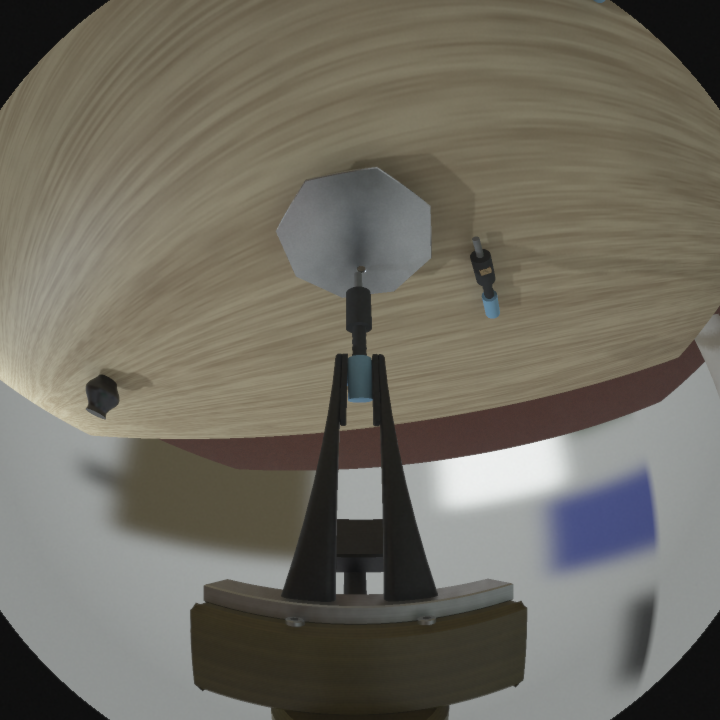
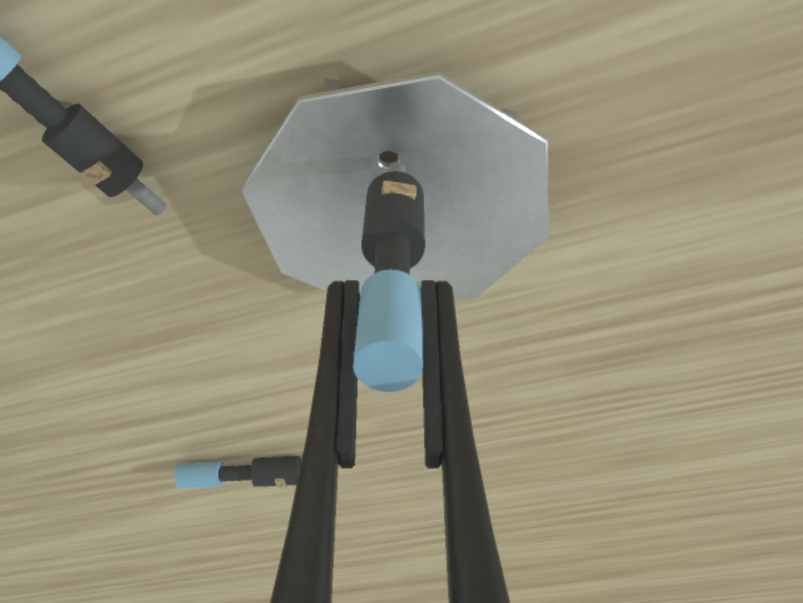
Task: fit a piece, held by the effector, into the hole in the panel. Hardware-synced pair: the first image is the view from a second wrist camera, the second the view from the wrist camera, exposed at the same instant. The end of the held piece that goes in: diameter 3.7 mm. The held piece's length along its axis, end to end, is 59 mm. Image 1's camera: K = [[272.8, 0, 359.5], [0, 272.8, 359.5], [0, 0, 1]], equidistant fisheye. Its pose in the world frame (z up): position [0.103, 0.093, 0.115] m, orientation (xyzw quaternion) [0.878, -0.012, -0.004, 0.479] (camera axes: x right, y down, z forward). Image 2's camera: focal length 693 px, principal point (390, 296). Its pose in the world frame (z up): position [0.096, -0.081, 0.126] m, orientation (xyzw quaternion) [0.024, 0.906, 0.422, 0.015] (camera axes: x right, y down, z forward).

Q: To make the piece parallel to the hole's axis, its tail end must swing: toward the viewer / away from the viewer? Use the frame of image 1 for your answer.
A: Toward

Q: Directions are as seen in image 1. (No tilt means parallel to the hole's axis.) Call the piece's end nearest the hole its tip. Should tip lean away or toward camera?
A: away

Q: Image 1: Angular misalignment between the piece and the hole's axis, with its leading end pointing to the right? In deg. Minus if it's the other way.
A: -1

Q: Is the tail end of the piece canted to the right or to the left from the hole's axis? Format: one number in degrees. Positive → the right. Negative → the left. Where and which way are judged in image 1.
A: 1

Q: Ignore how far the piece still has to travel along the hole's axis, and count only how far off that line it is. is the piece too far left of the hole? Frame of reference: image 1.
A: yes

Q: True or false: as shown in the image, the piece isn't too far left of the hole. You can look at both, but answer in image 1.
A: False
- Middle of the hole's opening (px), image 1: (361, 269)
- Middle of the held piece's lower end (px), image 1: (357, 274)
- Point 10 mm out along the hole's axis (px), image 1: (361, 283)
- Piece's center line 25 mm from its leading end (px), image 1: (358, 320)
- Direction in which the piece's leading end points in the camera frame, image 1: [-0.02, -0.94, 0.34]
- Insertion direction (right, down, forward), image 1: [0.00, -0.84, 0.54]
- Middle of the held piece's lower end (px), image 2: (396, 170)
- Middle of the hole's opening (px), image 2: (388, 159)
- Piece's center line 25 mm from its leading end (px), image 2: (393, 235)
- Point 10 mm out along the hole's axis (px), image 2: (388, 191)
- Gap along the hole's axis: 3.4 mm
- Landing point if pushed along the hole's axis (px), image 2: (396, 159)
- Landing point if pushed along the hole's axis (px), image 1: (357, 269)

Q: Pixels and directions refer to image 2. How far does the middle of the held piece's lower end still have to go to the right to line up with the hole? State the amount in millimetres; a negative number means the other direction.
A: -1.6

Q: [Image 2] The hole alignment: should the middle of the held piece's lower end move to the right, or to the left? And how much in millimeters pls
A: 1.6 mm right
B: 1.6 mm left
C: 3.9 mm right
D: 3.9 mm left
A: B
